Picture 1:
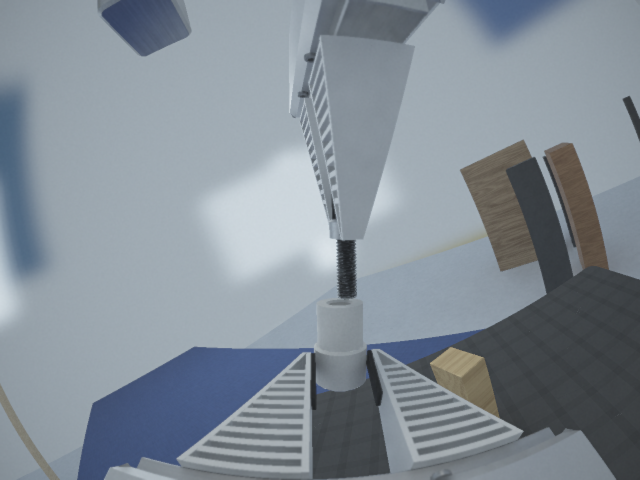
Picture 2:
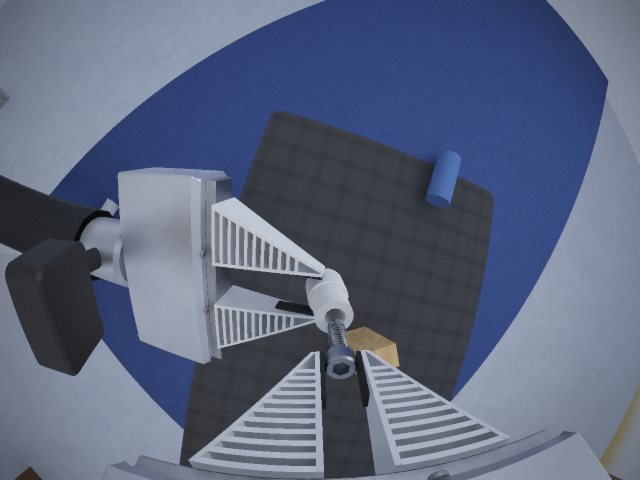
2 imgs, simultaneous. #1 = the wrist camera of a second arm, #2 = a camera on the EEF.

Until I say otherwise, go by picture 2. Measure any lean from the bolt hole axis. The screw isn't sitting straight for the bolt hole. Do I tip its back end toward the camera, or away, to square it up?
Away
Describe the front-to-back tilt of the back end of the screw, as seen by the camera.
Leaning toward the camera
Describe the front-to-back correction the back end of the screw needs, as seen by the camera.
Leaning away from the camera
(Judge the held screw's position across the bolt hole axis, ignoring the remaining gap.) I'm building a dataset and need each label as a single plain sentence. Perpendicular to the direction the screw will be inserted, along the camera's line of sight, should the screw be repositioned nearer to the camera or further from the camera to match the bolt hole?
It should be repositioned nearer to the camera.
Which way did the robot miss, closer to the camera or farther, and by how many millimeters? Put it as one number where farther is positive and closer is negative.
+2.9 mm
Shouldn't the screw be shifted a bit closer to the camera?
Yes
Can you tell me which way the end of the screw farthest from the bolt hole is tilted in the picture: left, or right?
Left
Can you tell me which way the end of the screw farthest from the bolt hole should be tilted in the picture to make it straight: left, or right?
Right
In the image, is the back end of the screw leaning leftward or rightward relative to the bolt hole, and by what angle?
Leftward, 6°
